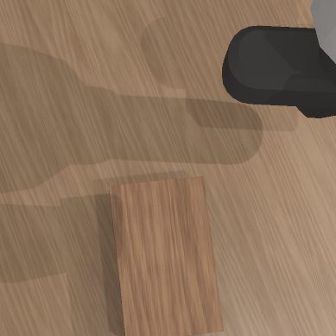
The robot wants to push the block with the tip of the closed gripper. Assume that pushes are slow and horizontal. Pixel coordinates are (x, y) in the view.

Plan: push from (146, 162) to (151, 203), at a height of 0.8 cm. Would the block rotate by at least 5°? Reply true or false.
false
